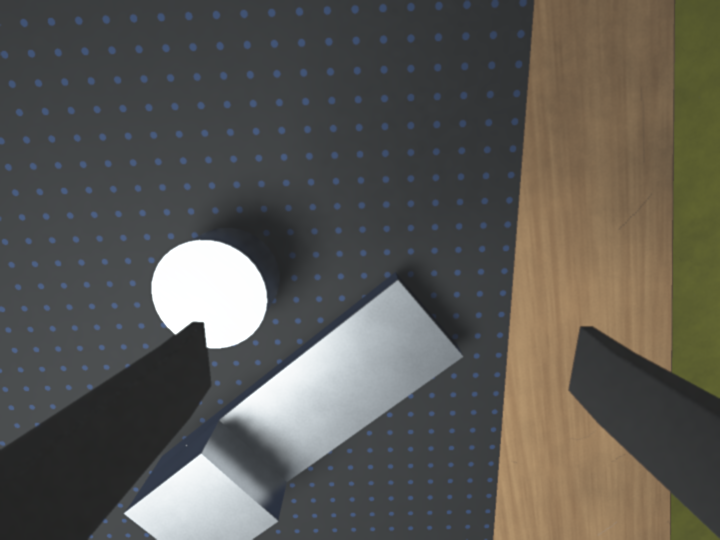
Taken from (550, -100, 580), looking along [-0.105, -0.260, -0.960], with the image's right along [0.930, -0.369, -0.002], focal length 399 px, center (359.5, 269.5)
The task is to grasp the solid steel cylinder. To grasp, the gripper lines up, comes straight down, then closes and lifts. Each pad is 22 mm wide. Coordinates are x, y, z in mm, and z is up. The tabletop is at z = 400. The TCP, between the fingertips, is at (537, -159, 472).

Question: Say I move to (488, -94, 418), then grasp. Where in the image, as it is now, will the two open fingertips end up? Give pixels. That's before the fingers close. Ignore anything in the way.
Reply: (74, 195) and (348, 199)

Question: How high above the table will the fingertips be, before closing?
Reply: 18 mm

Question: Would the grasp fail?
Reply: Yes.

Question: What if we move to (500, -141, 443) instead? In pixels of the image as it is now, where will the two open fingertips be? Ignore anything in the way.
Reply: (125, 310) and (423, 314)

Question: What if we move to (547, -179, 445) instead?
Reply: (284, 355) and (576, 359)

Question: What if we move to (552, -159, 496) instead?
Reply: (227, 382) and (686, 388)

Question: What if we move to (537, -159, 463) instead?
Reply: (218, 341) and (559, 345)
